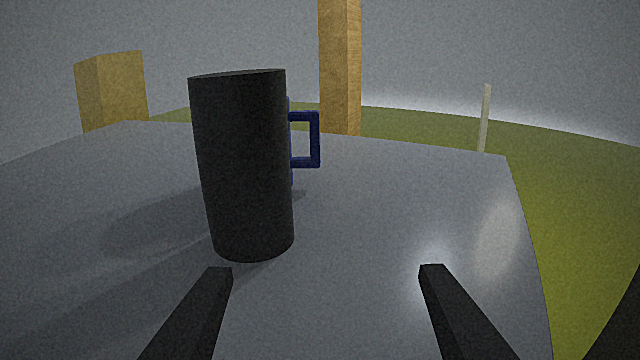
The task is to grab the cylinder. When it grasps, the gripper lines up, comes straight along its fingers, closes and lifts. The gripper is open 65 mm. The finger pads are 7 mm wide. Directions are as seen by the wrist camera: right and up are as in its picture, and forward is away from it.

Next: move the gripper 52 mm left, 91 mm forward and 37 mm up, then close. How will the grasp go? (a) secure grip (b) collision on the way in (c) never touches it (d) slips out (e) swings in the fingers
a

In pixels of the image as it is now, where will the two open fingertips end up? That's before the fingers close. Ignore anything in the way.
(193, 172) and (292, 170)

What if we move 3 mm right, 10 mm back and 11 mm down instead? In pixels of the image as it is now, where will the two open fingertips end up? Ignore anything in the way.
(235, 312) and (435, 308)

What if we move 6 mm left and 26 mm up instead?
(214, 197) and (405, 195)

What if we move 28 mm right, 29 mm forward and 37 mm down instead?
(315, 331) and (451, 322)
